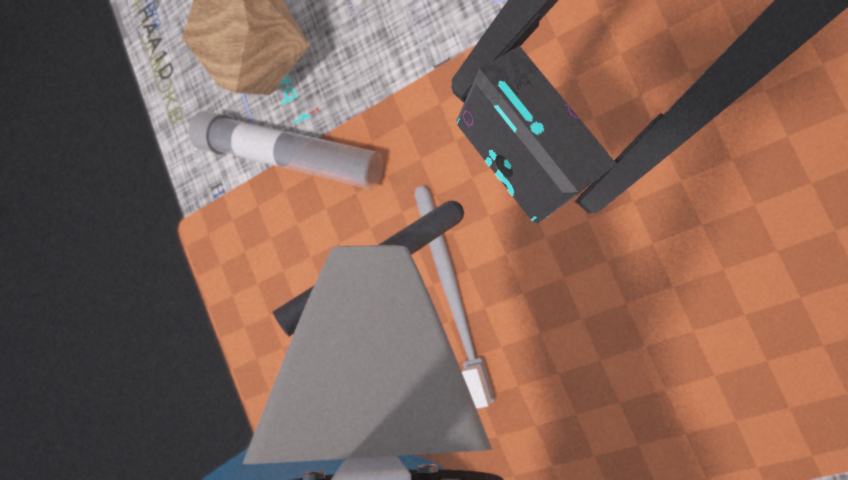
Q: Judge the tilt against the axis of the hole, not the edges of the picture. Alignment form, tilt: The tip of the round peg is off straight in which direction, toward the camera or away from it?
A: The tip is off straight by 8° away from the camera.
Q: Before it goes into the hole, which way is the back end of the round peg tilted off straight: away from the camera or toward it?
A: The back end is tilted 8° toward the camera.
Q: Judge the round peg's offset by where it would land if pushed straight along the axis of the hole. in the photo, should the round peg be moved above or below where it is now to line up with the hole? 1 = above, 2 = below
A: 1
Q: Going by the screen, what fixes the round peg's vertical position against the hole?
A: Bring it higher
